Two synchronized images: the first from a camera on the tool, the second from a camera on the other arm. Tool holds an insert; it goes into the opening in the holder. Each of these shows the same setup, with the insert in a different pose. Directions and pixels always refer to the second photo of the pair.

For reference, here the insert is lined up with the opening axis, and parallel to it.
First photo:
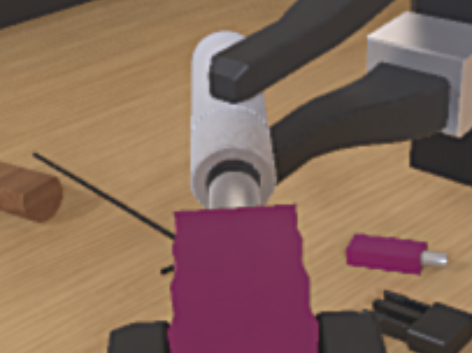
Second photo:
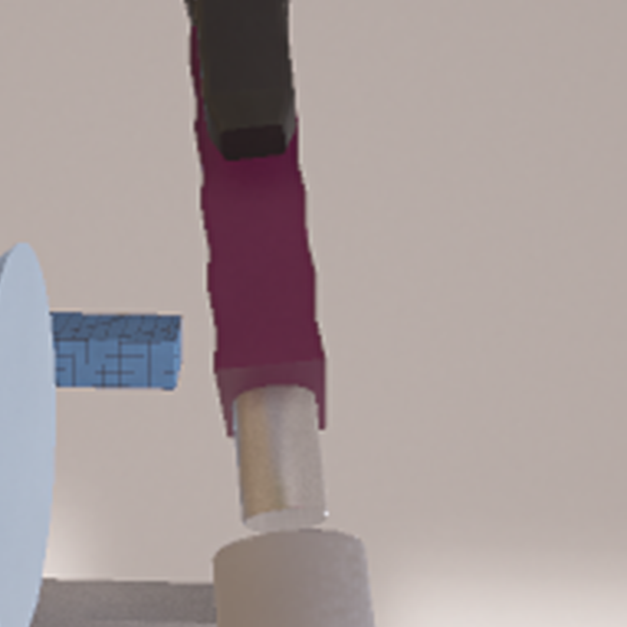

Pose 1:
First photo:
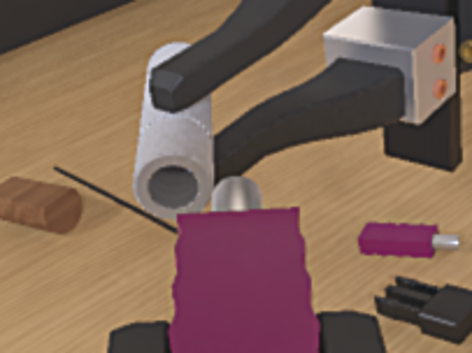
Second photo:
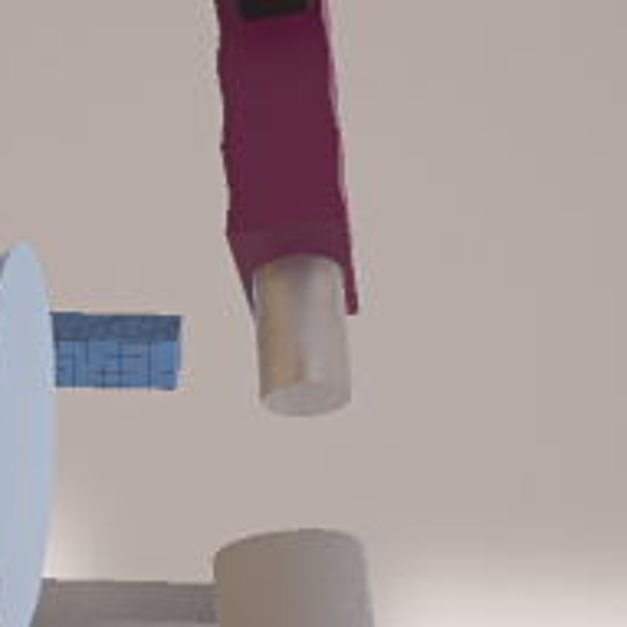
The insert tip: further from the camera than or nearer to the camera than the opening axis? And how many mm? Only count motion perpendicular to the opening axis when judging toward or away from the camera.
nearer, 9.3 mm
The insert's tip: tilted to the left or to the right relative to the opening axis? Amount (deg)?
left, 1.6°
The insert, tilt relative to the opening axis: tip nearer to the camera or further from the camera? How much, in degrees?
nearer, 0.5°
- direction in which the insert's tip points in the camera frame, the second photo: [0.04, 0.93, -0.36]

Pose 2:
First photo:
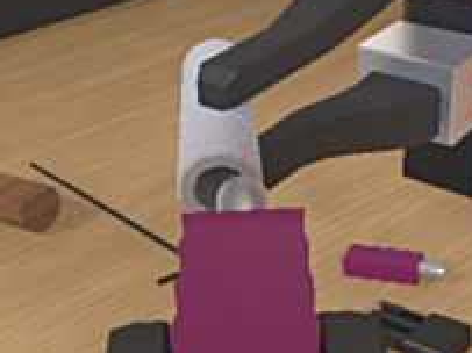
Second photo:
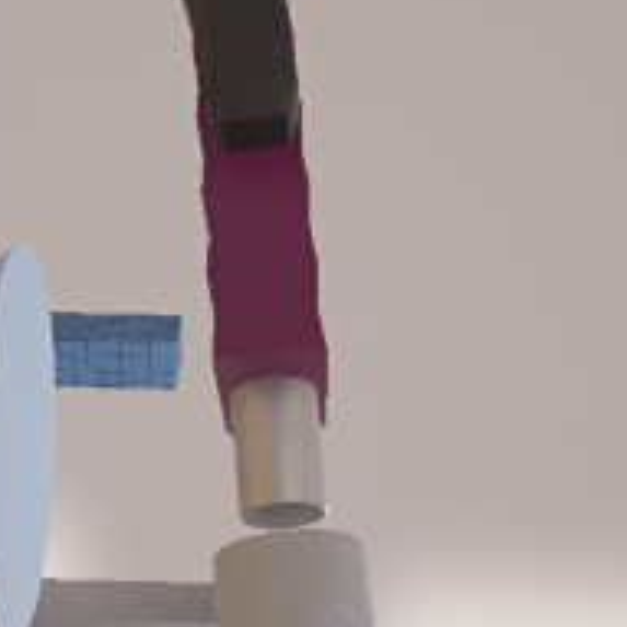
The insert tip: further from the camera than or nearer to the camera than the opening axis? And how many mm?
nearer, 2.9 mm
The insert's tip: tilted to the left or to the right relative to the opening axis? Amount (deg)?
left, 0.8°
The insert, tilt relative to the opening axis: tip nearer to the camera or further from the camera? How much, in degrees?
nearer, 1.8°
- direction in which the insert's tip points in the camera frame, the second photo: [0.05, 0.92, -0.38]

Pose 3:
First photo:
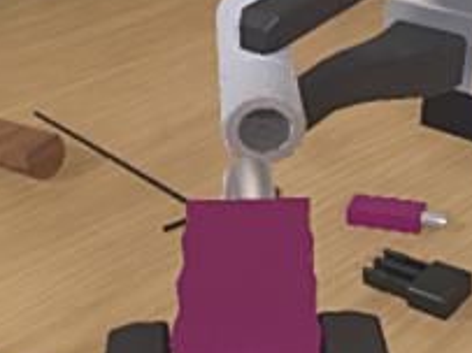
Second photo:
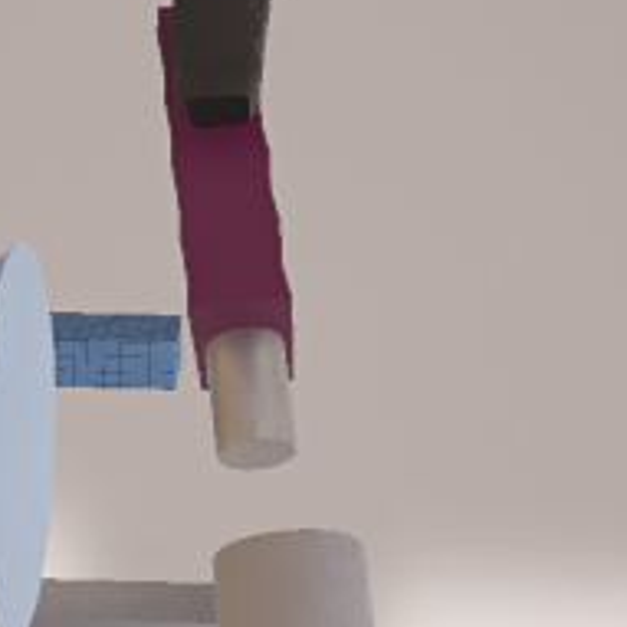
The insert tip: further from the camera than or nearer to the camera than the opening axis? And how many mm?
further, 2.6 mm
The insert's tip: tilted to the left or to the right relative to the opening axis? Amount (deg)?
right, 1.9°
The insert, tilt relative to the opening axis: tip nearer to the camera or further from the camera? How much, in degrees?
nearer, 3.4°
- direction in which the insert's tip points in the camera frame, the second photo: [0.10, 0.91, -0.41]

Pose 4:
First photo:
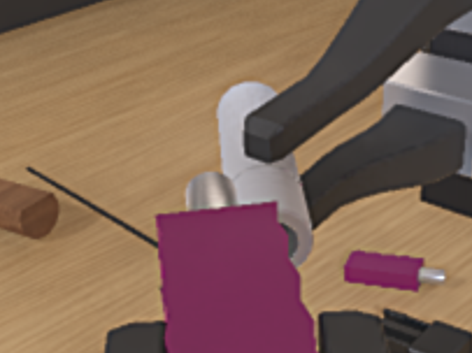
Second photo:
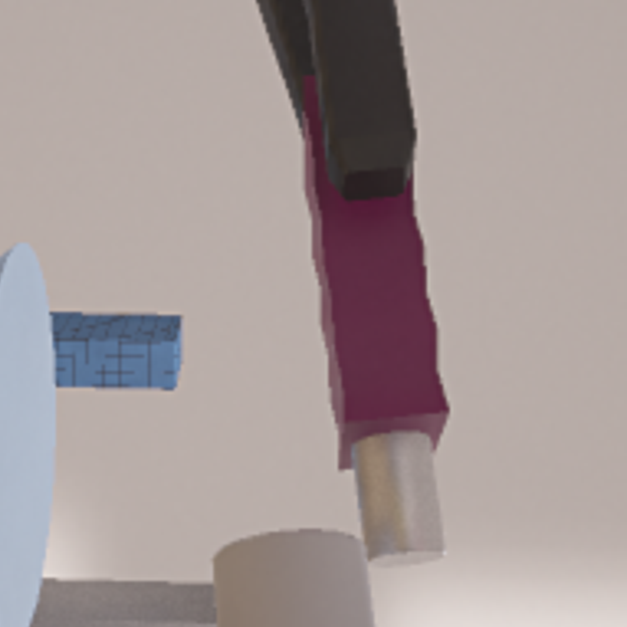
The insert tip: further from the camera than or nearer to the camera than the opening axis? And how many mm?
further, 8.4 mm
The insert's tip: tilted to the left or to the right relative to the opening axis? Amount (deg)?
right, 0.3°
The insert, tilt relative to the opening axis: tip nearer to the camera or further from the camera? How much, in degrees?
further, 3.9°
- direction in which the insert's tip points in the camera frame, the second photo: [0.08, 0.95, -0.29]

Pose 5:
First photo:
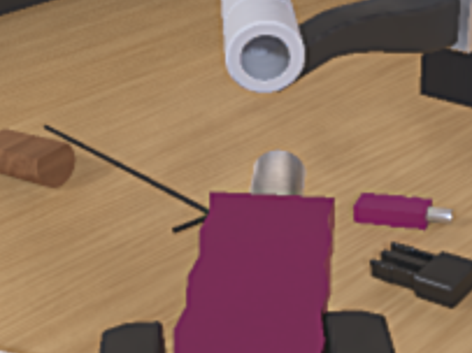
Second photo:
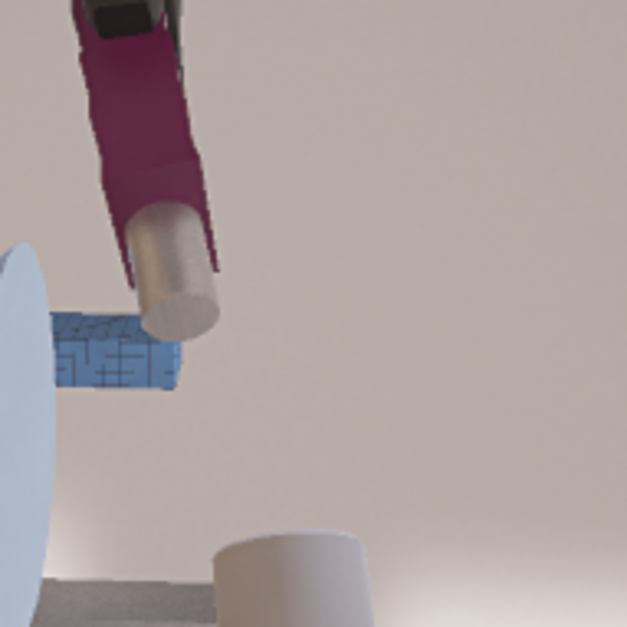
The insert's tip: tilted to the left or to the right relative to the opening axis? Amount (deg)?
right, 6.5°
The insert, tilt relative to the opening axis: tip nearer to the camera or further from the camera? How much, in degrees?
nearer, 10.8°
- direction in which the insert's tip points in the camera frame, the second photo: [0.17, 0.83, -0.52]
